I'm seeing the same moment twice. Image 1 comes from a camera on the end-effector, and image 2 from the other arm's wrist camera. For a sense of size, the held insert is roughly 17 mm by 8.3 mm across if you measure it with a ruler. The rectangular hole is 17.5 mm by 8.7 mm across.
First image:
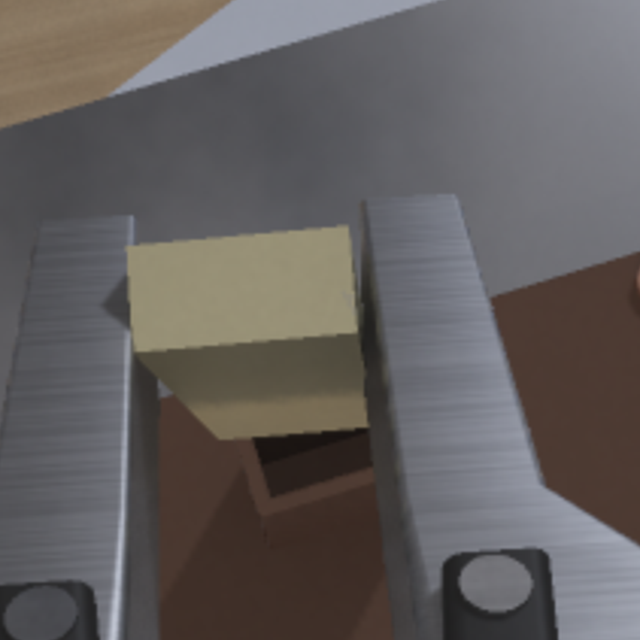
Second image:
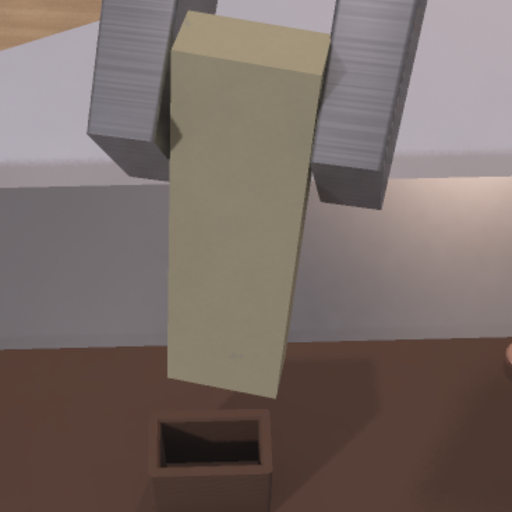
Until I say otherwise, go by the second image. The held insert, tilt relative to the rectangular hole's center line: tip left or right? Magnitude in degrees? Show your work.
Tip at (226, 367)
50 mm back along its center line: (247, 108)
If it were straight, that would be at (219, 149)
The difference has a component of 30.8 px right
At about 8.47 px/mm, that's 30.8 / 8.47 = 3.6 mm
Its upper end leans asin(3.6 / 50) = 4° that way, so its tip points left
Final answer: 4 degrees left
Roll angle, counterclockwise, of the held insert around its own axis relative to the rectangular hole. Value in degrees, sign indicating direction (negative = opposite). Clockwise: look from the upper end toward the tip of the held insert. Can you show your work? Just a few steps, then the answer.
Across its tip, its midline runs from (173, 357) to (280, 378)
Matched to the rectangular hole, that would run from (171, 366) to (281, 368)
So it's rolled about 13° clockwise
Final answer: -13
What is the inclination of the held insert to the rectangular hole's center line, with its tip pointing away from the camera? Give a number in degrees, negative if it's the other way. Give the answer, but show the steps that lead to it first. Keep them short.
Tip at (226, 367)
50 mm back along its center line: (247, 108)
If it were straight, that would be at (219, 149)
The difference has a component of 43.4 px away from the camera
At about 6.25 px/mm, that's 43.4 / 6.25 = 6.9 mm
Its upper end leans asin(6.9 / 50) = 8° that way, so its tip points towards the camera
Final answer: -8
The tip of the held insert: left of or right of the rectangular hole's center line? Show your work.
Tip at (226, 367), rectangular hole at (209, 442)
Gap along the axis ≈ 24.7 mm
Pushed straight in, it lands at (229, 439)
Its miss has a component of 19.3 px right
Scale that way ≈ 5.71 px/mm
Offset = 19.3 / 5.71 = 3.4 mm
Final answer: right
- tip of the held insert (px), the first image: (294, 395)
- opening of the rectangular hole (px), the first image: (328, 442)
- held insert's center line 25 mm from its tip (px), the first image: (276, 359)
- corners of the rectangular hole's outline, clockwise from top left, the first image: (250, 430), (386, 388), (408, 454), (270, 497)
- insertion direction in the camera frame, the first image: [0.04, 0.35, 0.94]
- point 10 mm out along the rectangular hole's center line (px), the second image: (208, 415)
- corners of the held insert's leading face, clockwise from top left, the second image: (179, 337), (285, 358), (275, 398), (167, 377)
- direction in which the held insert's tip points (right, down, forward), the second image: [-0.06, 0.66, 0.75]
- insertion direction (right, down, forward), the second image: [0.00, 0.54, 0.84]
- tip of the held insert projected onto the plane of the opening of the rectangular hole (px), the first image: (303, 454)
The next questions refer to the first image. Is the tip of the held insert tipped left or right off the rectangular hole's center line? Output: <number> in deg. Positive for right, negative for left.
2
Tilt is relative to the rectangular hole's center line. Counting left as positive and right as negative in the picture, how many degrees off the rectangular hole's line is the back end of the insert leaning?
2°
